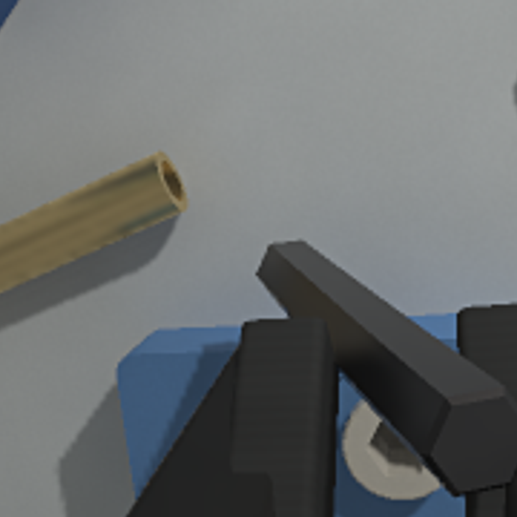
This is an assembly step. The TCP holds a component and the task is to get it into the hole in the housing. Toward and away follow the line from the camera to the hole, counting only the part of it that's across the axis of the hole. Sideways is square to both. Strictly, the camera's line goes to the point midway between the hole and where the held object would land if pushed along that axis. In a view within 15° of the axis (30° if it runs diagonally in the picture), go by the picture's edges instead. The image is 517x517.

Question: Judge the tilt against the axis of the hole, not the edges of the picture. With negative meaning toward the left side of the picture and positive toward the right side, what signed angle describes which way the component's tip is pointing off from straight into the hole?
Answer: -18°
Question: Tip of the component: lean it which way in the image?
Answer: Right
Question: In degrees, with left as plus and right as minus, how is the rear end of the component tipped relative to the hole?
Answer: -18°
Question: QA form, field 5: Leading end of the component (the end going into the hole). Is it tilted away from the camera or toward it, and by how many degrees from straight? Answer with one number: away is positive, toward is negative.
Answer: 9°
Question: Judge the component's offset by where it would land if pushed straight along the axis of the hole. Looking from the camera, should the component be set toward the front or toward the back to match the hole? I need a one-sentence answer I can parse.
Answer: It should be set toward the back.
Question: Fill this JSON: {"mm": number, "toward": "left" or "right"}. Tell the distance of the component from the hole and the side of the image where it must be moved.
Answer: {"mm": 23, "toward": "right"}
